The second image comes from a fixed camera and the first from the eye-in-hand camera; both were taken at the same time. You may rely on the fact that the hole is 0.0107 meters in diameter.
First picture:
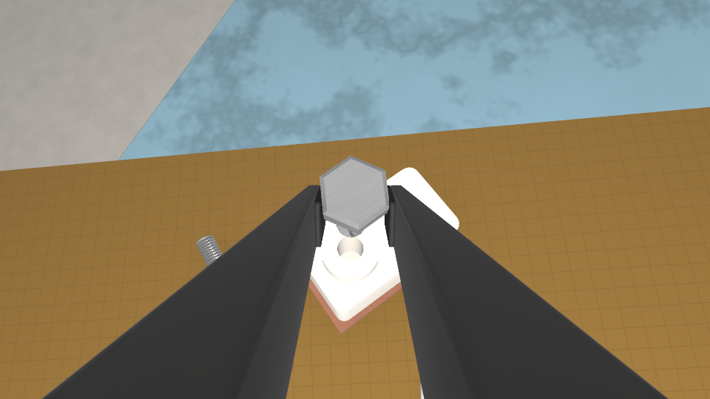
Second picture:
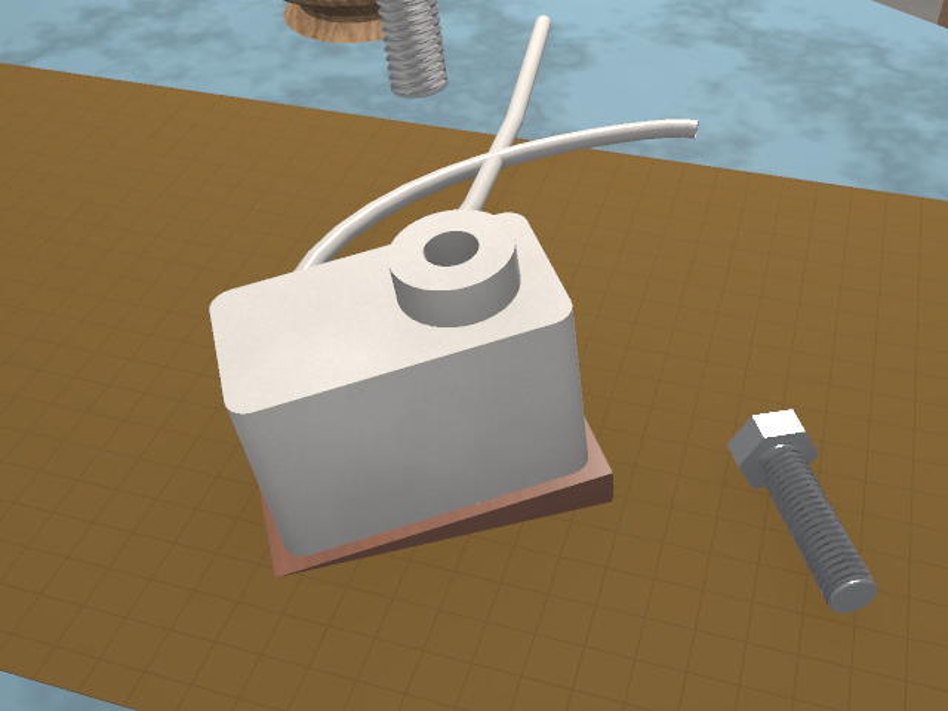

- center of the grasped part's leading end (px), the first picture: [350, 223]
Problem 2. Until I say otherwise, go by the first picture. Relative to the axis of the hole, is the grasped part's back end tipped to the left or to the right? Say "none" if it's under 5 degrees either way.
none
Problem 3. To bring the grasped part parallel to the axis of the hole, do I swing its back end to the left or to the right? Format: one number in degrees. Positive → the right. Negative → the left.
-1
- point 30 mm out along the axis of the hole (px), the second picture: [424, 110]
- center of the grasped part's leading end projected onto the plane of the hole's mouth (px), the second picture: [450, 247]
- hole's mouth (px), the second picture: [451, 248]
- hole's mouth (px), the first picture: [350, 248]
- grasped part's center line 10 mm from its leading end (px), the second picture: [411, 29]
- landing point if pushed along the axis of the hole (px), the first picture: [350, 249]
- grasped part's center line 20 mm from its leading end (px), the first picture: [352, 211]
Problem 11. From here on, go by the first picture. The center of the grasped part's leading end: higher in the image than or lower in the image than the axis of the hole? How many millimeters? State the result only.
0.3 mm lower
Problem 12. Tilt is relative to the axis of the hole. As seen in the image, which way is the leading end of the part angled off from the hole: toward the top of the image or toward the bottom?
top
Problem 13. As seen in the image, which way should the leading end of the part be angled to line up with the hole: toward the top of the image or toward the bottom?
bottom
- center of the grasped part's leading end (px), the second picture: [419, 87]
